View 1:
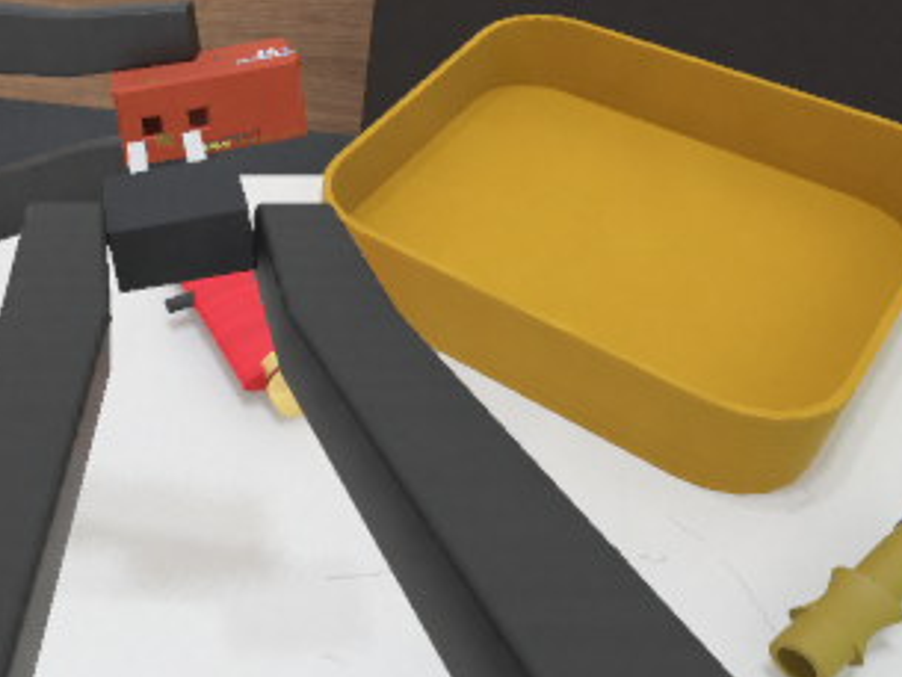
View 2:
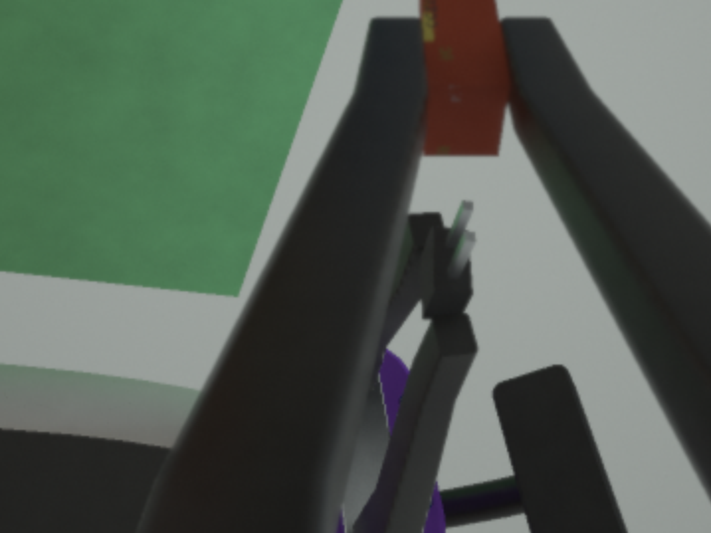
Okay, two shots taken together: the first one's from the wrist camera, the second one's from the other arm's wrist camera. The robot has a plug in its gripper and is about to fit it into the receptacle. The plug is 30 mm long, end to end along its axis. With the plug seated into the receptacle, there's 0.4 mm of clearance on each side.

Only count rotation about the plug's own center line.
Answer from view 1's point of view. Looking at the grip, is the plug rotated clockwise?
no

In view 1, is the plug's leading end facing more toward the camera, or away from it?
away
